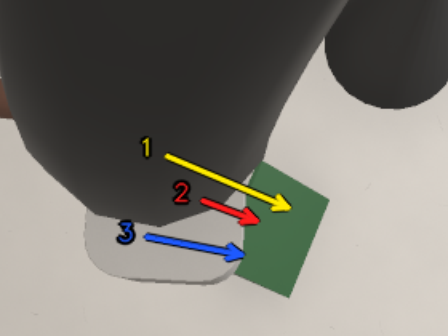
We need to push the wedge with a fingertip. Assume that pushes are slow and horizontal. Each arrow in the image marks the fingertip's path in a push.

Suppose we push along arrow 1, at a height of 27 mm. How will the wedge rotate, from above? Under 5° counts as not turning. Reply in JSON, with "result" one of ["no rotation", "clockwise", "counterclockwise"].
{"result": "clockwise"}
